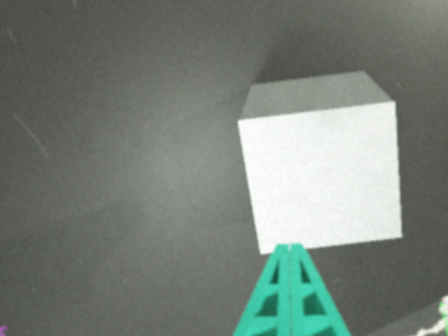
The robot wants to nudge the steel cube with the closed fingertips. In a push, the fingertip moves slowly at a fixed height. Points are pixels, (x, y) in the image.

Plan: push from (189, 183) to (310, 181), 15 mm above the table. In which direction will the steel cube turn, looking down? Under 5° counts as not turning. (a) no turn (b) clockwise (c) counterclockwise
c
